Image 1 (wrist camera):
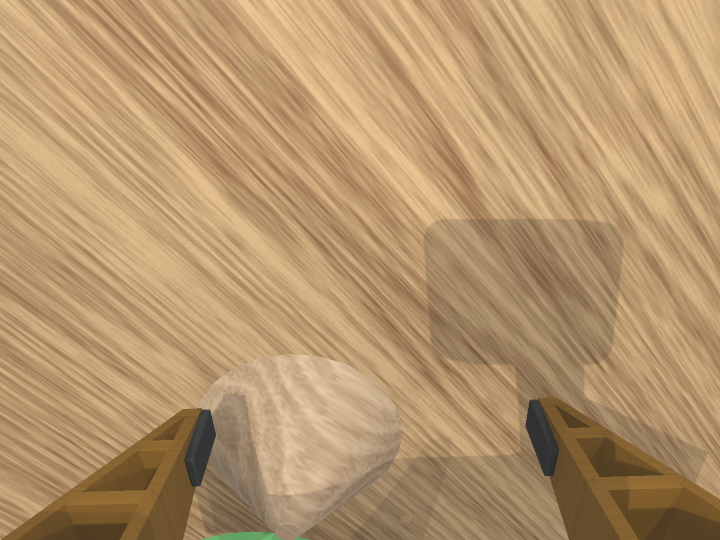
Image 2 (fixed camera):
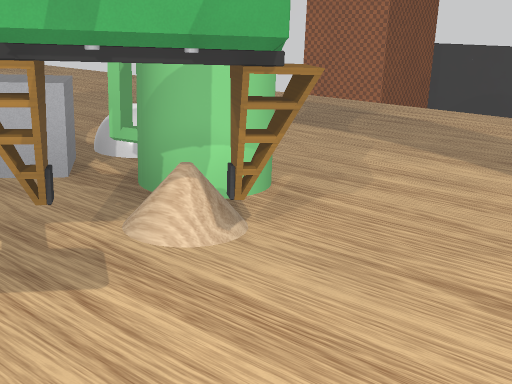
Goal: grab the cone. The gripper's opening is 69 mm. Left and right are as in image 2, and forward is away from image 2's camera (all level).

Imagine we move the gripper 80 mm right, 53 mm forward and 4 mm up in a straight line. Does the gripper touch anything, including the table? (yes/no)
yes
